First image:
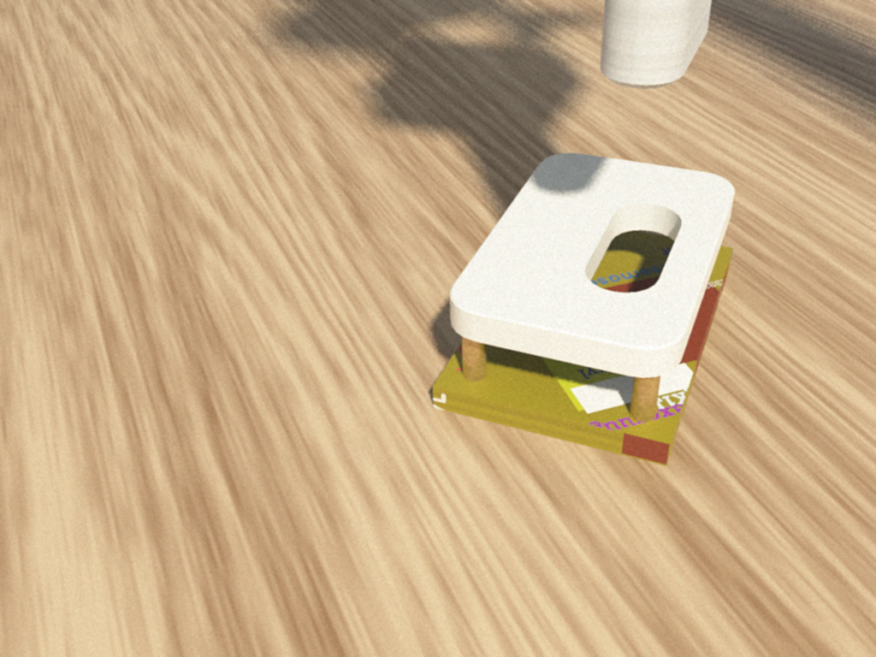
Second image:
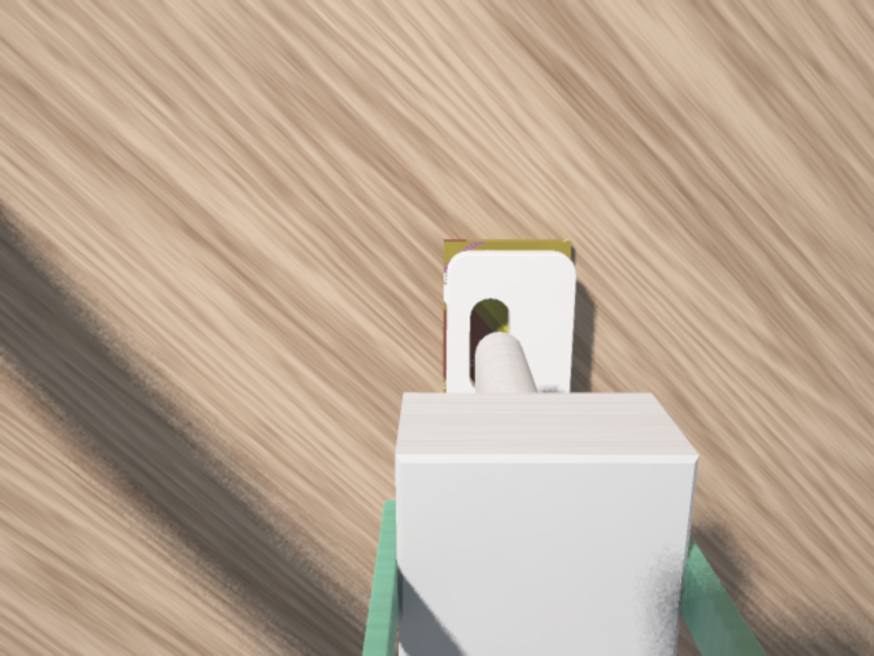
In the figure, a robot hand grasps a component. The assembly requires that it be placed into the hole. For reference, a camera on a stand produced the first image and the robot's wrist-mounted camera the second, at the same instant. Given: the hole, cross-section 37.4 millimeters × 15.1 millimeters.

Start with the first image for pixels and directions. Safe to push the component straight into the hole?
Yes. It's lined up and straight, so slide it straight in.
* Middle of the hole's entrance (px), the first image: (635, 245)
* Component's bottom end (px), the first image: (655, 54)
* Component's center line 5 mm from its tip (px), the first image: (658, 27)
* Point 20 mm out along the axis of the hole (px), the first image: (644, 159)
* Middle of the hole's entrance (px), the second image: (489, 347)
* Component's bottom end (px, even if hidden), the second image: (498, 387)
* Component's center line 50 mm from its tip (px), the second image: (514, 461)
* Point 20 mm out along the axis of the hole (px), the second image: (493, 364)
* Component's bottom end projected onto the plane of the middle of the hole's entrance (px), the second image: (489, 347)
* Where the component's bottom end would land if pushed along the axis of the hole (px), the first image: (635, 245)

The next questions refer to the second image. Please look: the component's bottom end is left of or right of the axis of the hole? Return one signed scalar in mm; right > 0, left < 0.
0.0
